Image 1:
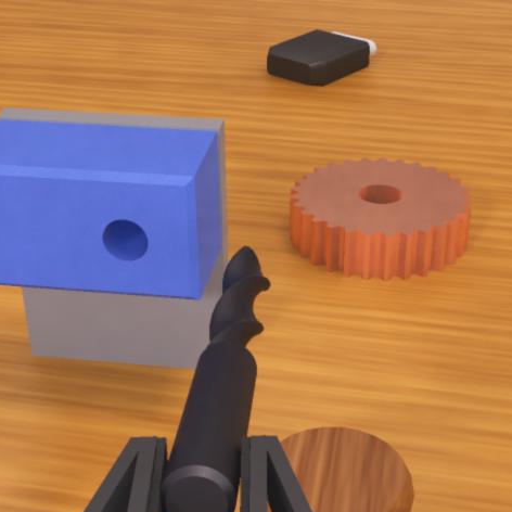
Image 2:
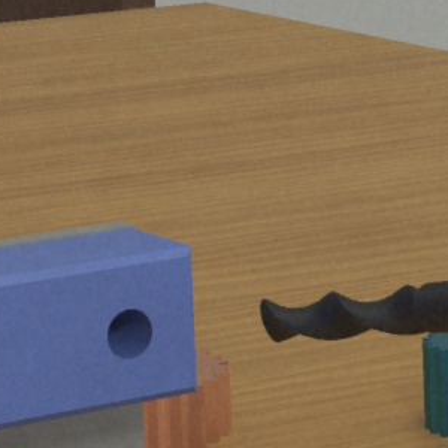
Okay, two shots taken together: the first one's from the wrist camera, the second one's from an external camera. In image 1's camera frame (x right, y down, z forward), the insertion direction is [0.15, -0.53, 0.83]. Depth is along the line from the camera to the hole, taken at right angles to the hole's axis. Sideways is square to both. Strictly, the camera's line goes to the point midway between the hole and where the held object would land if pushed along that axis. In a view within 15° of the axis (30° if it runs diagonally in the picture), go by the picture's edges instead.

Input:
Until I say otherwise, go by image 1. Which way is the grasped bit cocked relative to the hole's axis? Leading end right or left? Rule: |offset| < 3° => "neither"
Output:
neither
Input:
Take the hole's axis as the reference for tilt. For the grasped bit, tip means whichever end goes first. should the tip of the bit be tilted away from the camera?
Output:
no
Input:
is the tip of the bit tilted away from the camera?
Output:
yes
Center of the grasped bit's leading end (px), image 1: (250, 267)
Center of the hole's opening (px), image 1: (125, 240)
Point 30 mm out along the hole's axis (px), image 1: (84, 311)
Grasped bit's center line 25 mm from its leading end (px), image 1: (240, 308)
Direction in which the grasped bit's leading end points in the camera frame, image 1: [0.05, -0.36, 0.93]
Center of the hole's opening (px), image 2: (129, 334)
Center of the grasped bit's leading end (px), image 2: (271, 320)
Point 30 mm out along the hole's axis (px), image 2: (203, 360)
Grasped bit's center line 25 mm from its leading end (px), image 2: (343, 314)
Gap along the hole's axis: 7.2 mm
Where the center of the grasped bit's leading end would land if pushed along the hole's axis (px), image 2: (253, 314)
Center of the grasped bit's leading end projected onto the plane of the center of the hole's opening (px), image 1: (255, 251)
